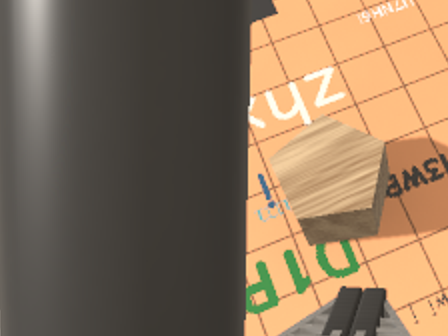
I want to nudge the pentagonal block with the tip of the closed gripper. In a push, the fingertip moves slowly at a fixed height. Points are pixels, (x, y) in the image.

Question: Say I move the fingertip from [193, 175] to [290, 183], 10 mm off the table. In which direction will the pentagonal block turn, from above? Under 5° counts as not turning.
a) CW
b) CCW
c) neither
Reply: c
